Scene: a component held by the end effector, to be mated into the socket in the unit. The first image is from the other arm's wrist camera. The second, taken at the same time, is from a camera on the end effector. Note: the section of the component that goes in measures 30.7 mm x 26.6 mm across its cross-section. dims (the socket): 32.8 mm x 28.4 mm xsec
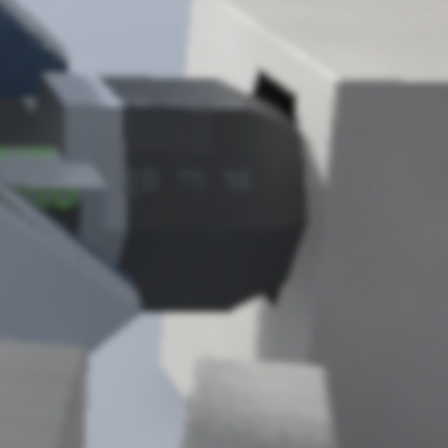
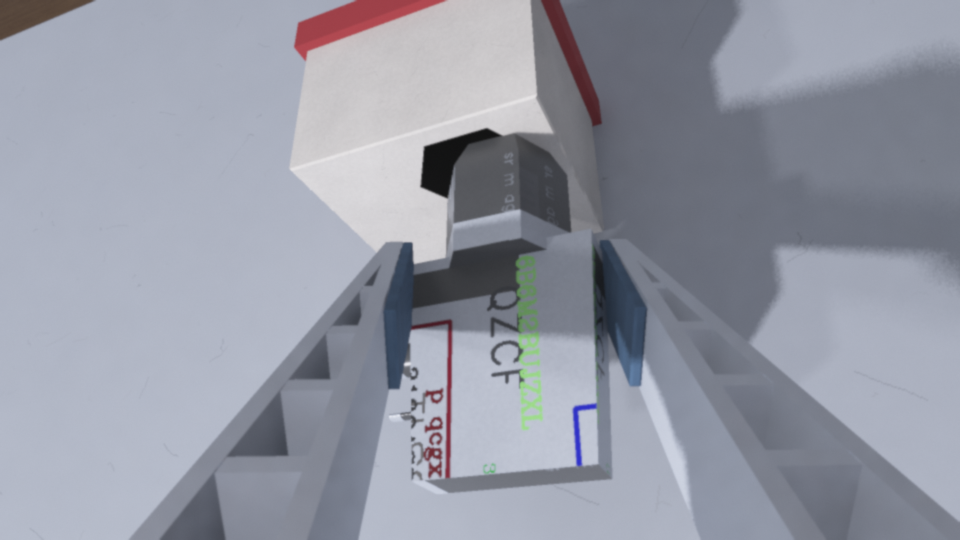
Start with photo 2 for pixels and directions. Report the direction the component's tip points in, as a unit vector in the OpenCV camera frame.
[0.00, -0.87, 0.49]
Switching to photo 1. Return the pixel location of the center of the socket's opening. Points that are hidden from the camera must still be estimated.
[266, 185]
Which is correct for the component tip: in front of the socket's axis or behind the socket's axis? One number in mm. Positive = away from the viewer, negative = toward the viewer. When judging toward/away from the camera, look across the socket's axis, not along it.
-7.5
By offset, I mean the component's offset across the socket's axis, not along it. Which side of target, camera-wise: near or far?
Near.
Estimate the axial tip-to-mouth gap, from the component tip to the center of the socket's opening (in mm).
0.3 mm
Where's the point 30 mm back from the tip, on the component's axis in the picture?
[54, 191]
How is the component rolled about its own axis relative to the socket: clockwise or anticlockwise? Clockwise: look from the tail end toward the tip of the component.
Clockwise
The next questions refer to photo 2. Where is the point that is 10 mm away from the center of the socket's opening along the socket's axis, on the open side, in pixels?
[478, 203]
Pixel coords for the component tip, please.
[505, 163]
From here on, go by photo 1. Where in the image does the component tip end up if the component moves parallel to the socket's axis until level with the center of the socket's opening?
[284, 194]
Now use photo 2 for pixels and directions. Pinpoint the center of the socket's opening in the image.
[478, 171]
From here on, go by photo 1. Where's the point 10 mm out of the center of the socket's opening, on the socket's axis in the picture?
[194, 184]
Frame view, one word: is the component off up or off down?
down
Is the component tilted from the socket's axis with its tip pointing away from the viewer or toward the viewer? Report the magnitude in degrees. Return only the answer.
Toward, 1.1 degrees
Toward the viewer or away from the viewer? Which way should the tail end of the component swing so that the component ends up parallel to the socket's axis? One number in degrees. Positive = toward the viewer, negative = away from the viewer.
1.1
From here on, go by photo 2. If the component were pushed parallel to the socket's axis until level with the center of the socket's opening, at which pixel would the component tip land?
[505, 161]
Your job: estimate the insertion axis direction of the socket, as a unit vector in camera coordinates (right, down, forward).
[-0.01, -0.86, 0.51]
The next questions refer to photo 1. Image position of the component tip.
[282, 194]
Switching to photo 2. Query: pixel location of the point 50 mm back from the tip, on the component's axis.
[508, 350]
